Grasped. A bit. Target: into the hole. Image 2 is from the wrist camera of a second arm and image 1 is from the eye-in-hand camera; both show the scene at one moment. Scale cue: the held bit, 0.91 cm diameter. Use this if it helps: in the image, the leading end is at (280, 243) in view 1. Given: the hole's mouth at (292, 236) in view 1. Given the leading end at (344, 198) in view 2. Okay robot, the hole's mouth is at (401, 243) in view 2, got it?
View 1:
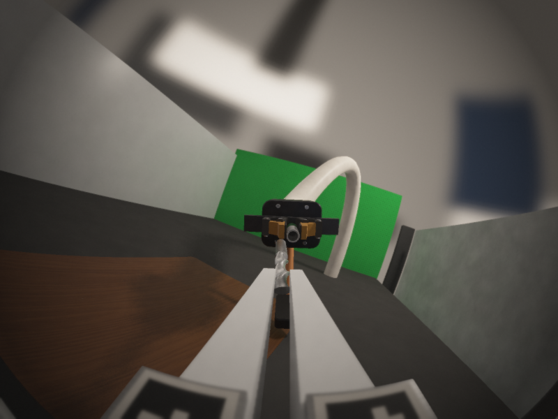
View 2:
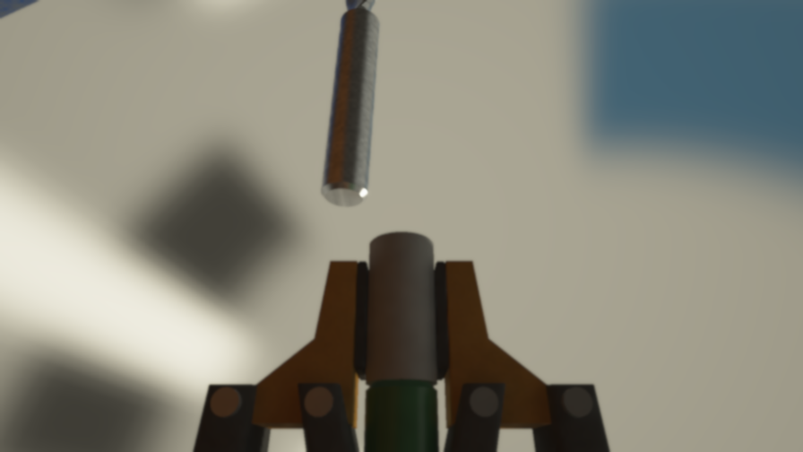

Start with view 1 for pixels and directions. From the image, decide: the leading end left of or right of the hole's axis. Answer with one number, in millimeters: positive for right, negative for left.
-11.2
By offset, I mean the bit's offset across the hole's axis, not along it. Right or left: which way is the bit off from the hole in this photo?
It's off to the left.
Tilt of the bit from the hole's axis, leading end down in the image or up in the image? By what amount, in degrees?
down, 1°
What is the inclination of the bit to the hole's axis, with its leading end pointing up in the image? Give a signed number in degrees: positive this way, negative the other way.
-1
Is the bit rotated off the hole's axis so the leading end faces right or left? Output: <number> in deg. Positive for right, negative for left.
-2
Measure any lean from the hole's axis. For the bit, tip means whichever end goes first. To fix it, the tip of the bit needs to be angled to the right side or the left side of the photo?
It needs to be angled to the right side.
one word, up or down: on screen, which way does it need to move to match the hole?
up
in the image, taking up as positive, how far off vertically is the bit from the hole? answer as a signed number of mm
-5.7 mm
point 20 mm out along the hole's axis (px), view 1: (293, 240)
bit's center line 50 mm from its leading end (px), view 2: (361, 9)
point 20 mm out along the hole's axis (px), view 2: (401, 156)
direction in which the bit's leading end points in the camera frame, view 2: [-0.03, 0.90, -0.43]
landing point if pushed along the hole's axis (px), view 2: (342, 230)
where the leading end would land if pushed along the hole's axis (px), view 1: (281, 242)
